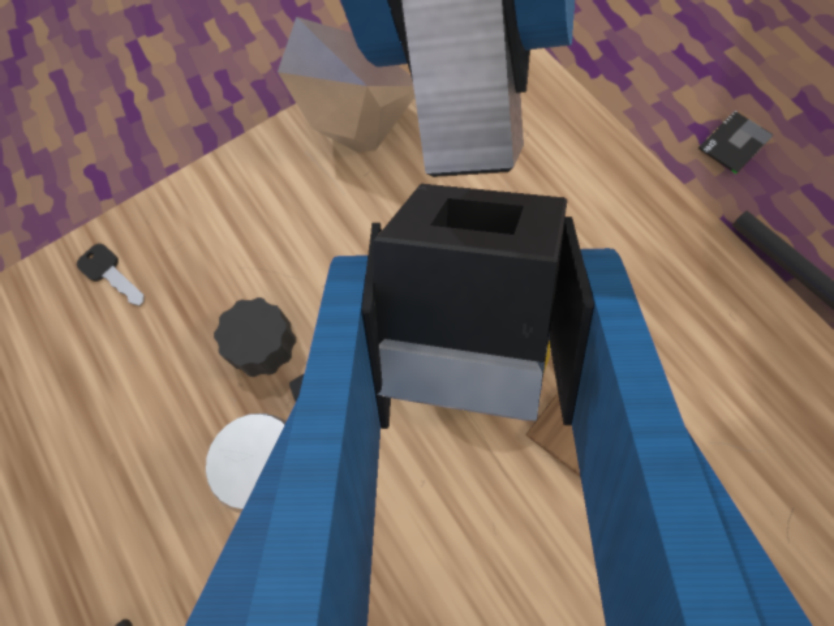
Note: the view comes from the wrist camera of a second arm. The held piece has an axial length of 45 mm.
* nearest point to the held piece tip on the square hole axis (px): (482, 158)
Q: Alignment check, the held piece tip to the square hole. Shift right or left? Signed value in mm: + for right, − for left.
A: +0.6
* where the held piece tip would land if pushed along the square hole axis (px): (473, 222)
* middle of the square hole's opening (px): (478, 215)
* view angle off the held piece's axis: 76 degrees
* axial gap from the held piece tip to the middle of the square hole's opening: 7.2 mm
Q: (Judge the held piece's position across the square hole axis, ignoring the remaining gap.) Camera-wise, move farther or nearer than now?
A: Farther
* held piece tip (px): (477, 164)
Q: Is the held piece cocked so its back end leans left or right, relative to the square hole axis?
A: left
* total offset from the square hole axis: 2.5 mm
